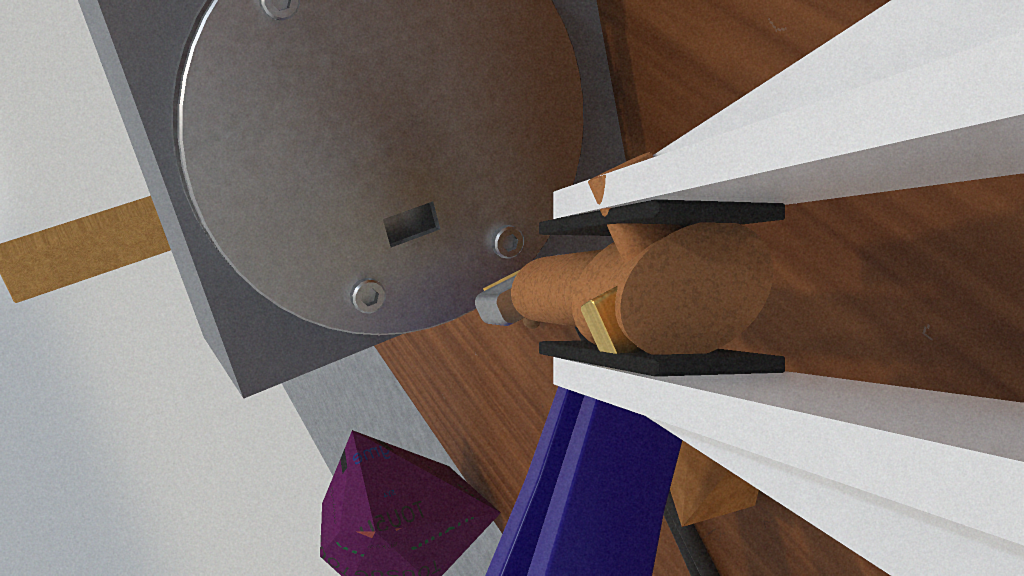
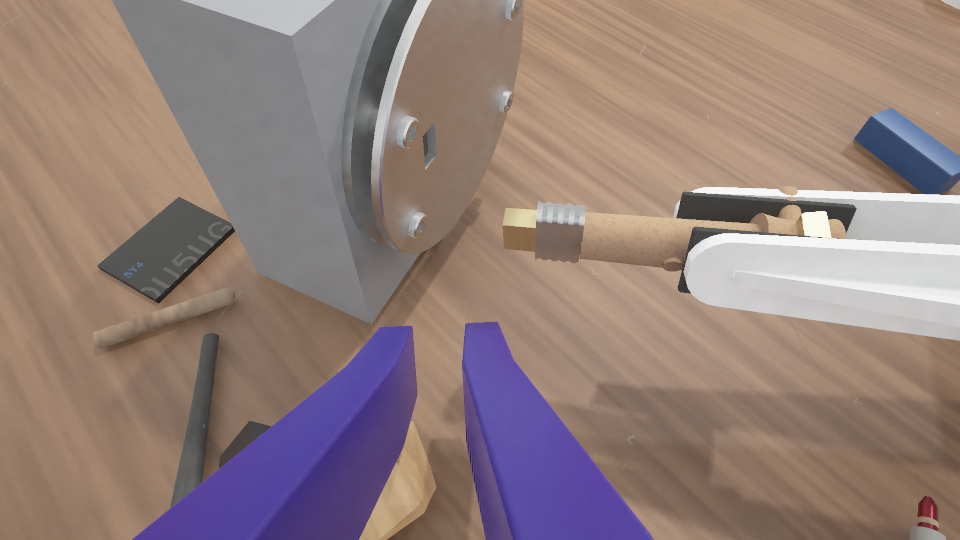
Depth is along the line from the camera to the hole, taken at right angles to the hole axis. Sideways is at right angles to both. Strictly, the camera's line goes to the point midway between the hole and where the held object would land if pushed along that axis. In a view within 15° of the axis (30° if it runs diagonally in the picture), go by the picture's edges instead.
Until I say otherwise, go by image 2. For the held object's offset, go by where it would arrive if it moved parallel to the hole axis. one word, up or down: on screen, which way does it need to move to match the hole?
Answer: up
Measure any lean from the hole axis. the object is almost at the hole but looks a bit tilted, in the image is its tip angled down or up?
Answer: its tip is angled down.
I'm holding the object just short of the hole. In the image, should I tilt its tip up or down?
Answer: Up
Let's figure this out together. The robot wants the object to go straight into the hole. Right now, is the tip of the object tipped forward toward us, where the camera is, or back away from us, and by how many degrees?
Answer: Forward toward us, 7 degrees.
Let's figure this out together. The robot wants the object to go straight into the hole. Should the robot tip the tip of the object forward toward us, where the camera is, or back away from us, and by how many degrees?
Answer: Back away from us, 7 degrees.
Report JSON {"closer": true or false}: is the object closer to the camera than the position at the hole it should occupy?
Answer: {"closer": true}
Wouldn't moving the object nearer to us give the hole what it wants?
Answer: No
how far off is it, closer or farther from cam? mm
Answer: closer, 1.1 mm
